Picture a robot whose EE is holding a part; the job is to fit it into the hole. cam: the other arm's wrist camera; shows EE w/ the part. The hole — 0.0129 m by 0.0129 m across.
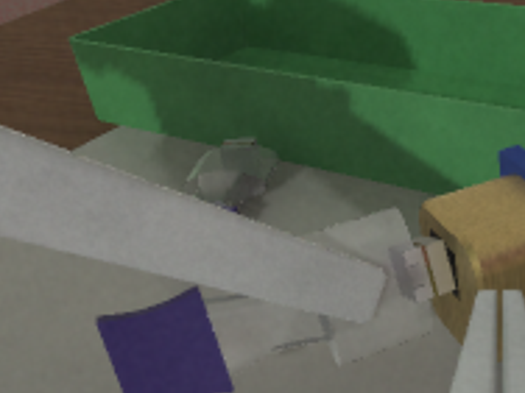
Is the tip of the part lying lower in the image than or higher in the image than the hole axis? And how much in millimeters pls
Higher, 1.0 mm
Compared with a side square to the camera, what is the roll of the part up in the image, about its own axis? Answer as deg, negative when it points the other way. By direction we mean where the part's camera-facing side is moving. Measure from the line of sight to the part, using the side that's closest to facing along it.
-13
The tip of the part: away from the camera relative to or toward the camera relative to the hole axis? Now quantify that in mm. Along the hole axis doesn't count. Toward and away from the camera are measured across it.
Can't tell exactly from this view: probably between 7.0 mm toward and 3.0 mm away. A closer look or another angle would help.
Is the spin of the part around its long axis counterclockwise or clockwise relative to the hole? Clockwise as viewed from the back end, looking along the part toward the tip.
Counterclockwise
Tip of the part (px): (440, 261)
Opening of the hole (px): (444, 264)
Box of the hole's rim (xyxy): [430, 231, 458, 298]
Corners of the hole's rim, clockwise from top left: (430, 231), (453, 254), (458, 298), (436, 274)
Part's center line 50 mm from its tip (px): (238, 330)
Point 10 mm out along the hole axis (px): (407, 277)
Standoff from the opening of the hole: 1.2 mm
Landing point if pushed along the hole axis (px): (445, 260)
